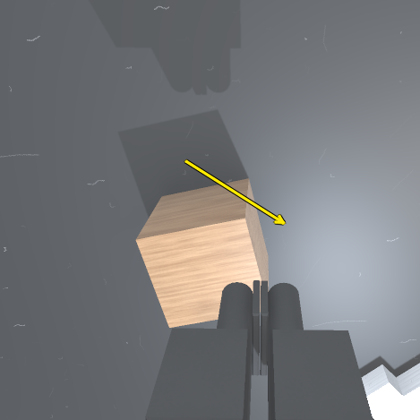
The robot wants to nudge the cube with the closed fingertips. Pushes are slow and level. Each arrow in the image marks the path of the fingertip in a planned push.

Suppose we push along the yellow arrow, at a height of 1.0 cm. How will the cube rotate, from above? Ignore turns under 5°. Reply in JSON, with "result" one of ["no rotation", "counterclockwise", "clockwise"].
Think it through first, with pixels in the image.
The push goes from [186, 161] to [283, 222].
In the image, it goes mostly right.
The center of mass is at [211, 248]. Projected to the push's height, it's at [214, 235].
The push's line passes above the center of mass.
Pushing right, above the center of mass, turns it clockwise.
Answer: {"result": "clockwise"}
